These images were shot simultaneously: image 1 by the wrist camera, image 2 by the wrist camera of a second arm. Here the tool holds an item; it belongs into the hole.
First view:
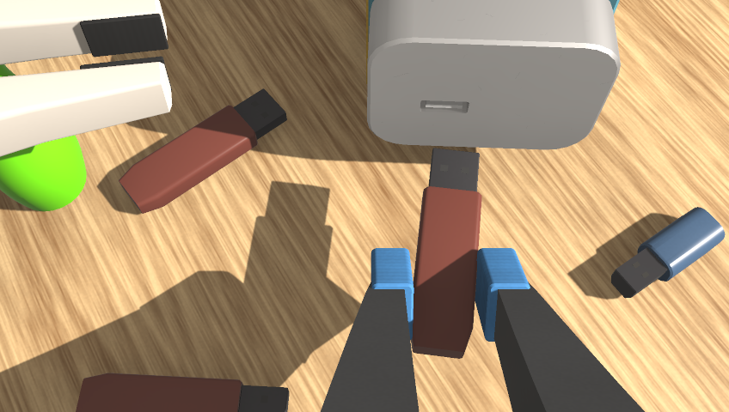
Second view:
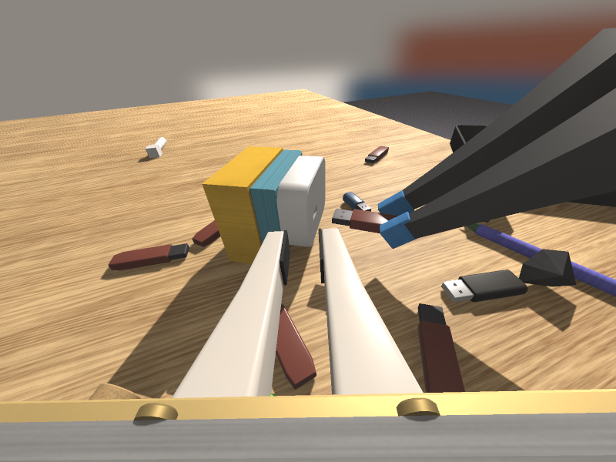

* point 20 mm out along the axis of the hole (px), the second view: [345, 215]
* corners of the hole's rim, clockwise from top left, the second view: [316, 204], [317, 210], [313, 220], [313, 214]
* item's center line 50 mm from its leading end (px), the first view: [439, 341]
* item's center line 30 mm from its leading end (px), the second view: [379, 222]
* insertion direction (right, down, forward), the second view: [-0.97, -0.11, 0.21]
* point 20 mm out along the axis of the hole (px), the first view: [444, 172]
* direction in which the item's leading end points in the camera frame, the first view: [0.13, -0.89, 0.45]
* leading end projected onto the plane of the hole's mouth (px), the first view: [454, 115]
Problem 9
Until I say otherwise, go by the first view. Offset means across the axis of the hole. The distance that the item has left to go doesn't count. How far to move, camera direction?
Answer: 3.8 mm toward the camera.
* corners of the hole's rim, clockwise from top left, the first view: [420, 100], [469, 102], [467, 113], [419, 111]
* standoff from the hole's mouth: 12.3 mm
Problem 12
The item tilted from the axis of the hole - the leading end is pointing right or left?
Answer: right
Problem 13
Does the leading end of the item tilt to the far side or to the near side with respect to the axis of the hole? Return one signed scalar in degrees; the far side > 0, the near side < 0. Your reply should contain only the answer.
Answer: -1
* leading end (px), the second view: [333, 215]
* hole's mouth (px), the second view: [315, 212]
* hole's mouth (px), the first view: [444, 106]
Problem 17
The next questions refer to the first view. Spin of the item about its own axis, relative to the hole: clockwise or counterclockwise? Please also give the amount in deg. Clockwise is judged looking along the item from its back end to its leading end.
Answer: 0°
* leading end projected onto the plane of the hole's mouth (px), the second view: [316, 214]
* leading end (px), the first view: [455, 154]
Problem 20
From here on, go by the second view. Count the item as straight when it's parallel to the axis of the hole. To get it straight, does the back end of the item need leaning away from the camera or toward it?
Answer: Away from the camera
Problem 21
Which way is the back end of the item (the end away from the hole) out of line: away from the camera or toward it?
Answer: Toward it
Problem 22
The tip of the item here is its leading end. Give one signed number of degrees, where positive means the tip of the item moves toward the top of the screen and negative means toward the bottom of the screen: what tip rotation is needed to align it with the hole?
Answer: -4
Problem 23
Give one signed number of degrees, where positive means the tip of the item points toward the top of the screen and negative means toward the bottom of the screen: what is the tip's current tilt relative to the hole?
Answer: 4
